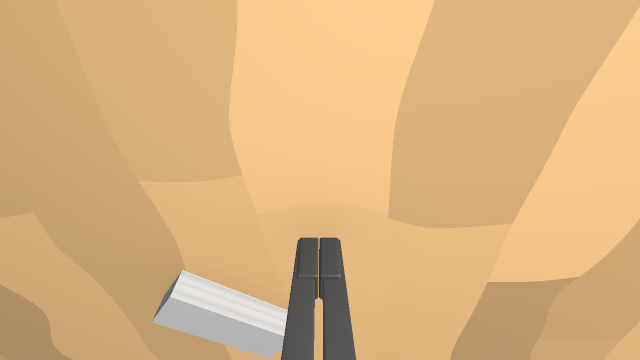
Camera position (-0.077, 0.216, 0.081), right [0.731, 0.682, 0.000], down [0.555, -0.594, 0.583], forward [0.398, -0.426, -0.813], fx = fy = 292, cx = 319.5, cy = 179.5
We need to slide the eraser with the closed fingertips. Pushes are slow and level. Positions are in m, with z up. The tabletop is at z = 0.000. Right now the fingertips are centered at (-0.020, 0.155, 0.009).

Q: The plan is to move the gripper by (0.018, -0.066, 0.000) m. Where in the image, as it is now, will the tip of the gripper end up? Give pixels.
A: (254, 332)

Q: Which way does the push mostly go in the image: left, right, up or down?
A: down

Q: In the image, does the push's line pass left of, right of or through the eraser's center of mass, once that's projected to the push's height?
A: Right of it

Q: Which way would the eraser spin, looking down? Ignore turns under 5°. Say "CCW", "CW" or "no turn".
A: CW
